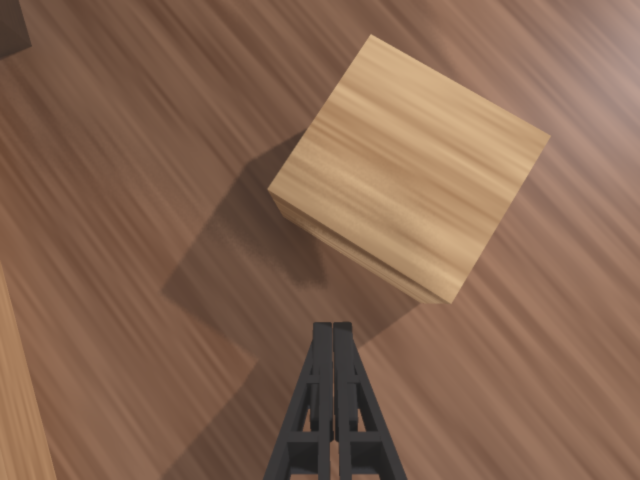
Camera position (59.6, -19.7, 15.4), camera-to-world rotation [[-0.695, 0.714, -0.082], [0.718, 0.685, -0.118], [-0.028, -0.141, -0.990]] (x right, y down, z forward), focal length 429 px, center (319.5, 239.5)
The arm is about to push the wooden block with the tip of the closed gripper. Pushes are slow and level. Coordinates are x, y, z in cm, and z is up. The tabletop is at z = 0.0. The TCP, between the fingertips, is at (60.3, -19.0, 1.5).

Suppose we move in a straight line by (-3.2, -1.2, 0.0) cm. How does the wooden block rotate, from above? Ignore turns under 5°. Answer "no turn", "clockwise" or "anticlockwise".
no turn

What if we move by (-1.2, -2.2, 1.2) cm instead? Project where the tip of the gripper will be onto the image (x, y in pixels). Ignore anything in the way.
(307, 252)

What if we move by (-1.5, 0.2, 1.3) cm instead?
(373, 301)
